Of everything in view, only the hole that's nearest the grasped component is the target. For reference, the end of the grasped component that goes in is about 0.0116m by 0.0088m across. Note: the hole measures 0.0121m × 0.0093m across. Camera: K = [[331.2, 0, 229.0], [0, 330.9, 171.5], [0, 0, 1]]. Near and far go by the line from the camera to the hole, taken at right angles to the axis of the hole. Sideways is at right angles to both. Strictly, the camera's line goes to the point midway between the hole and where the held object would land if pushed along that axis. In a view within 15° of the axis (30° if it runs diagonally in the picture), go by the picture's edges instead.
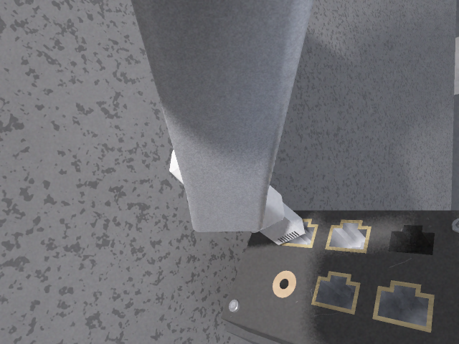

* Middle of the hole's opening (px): (298, 235)
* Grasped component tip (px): (290, 232)
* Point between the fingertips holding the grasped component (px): (227, 186)
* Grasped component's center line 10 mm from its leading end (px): (275, 220)
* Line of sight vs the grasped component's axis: 42°
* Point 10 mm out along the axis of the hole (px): (284, 222)
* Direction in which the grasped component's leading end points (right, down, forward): [0.65, 0.53, 0.55]
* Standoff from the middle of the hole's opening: 3.3 mm
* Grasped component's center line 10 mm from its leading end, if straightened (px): (275, 219)
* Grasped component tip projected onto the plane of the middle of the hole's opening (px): (295, 236)

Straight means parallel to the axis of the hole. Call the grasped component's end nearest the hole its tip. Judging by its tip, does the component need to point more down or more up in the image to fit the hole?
down

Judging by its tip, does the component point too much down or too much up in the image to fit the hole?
up

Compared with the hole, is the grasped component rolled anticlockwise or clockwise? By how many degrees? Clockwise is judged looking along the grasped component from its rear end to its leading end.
27° anticlockwise
